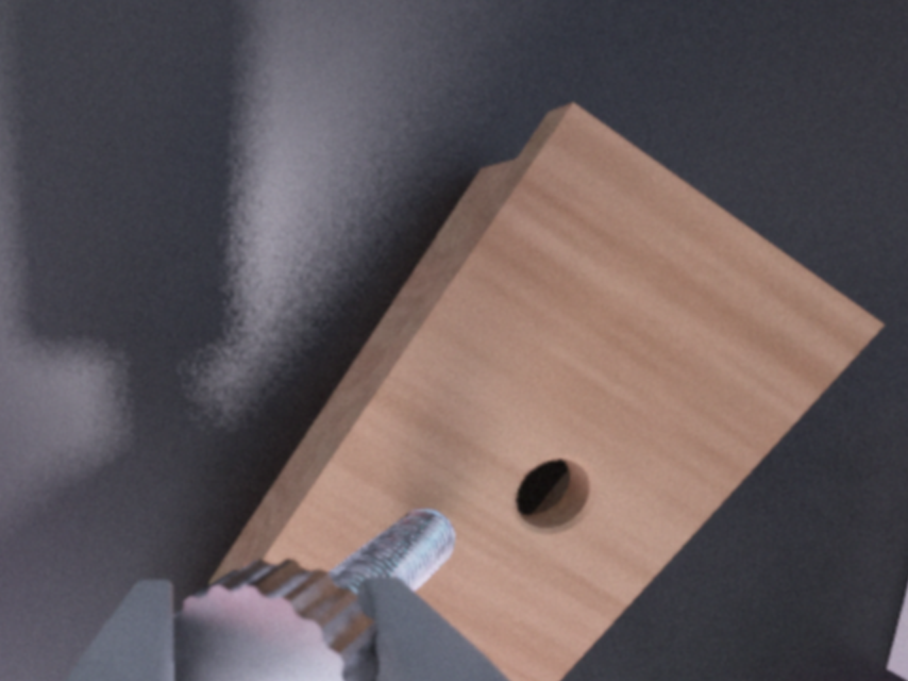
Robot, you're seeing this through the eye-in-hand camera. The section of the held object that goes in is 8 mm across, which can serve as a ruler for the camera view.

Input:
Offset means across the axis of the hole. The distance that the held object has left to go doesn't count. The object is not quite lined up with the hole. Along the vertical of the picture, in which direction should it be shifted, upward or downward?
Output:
Upward

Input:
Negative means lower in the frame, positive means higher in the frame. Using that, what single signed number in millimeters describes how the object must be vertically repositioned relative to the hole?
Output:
+4.7 mm

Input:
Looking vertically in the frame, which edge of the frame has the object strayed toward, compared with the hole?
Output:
The bottom edge

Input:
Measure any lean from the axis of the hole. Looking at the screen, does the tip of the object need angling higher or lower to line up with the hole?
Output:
Lower

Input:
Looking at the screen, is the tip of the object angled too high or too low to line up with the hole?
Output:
Too high

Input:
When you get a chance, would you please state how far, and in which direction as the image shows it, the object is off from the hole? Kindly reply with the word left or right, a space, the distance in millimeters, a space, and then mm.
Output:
left 16.9 mm

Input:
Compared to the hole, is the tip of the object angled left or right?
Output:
Right.

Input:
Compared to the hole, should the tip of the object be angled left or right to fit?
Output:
Left.

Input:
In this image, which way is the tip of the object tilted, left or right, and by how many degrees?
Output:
Right, 33 degrees
